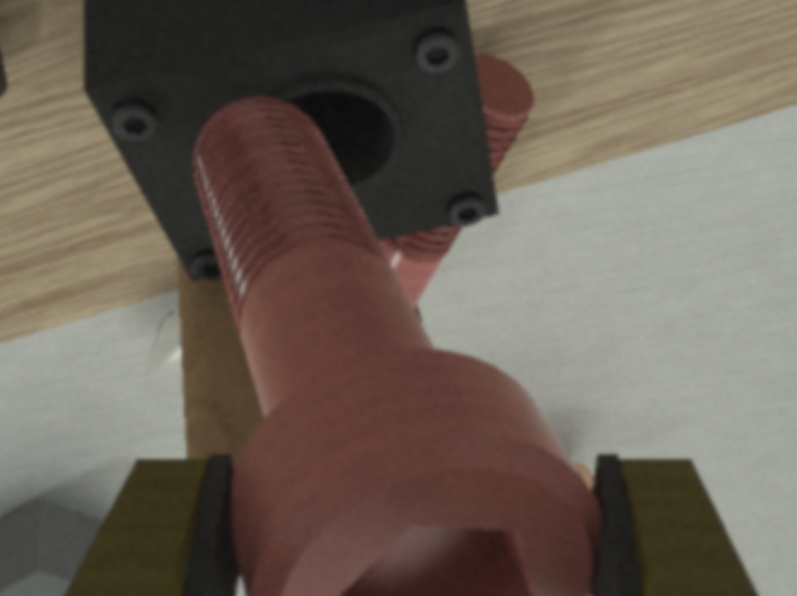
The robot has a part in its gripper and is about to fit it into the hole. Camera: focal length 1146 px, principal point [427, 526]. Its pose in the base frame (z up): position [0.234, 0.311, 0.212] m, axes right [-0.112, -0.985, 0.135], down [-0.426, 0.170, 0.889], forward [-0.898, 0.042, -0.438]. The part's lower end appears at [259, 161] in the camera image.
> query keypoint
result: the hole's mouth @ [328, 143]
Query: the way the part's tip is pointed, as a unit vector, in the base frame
[-0.38, 0.19, -0.91]
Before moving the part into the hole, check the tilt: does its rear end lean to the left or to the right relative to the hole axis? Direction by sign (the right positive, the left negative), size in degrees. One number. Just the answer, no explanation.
8
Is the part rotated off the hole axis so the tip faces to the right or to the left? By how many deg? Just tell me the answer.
Left, 8°
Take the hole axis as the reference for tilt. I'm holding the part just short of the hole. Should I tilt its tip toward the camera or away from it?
Toward the camera.
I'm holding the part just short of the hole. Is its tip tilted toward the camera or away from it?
Away from the camera.
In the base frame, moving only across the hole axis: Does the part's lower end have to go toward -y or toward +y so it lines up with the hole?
-y
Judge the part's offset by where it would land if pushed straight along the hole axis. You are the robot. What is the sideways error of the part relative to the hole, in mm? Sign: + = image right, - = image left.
-10.7 mm
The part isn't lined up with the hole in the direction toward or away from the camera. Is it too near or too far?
Too near
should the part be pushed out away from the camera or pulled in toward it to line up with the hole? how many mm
pushed out away from the camera, 4.7 mm
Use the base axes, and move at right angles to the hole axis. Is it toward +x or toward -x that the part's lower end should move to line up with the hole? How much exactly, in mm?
-x, 6.1 mm
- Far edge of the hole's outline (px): [332, 190]
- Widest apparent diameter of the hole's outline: 134 px
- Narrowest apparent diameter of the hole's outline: 100 px
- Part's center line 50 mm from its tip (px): [325, 323]
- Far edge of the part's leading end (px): [270, 218]
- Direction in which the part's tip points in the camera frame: [-0.26, -0.61, 0.75]
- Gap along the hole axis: 7.1 mm
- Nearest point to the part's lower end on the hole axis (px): [333, 177]
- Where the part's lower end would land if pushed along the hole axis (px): [256, 125]
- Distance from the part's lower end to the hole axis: 11.6 mm
